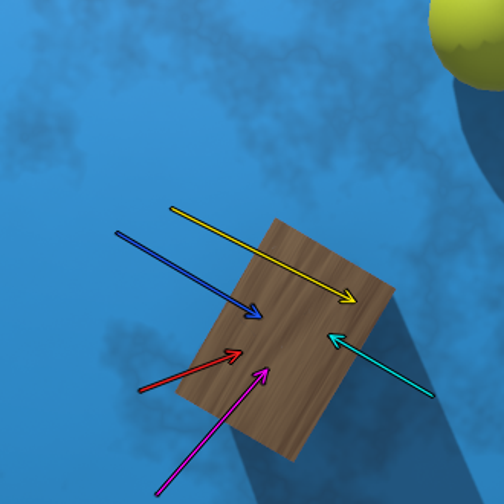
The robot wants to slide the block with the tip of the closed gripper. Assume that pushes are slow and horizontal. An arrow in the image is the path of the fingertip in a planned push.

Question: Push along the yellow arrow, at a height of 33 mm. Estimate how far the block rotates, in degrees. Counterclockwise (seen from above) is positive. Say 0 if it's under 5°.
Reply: -59

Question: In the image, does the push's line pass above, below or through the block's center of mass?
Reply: Above it

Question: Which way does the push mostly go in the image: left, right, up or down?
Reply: right

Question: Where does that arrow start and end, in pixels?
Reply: From (171, 208) to (354, 301)
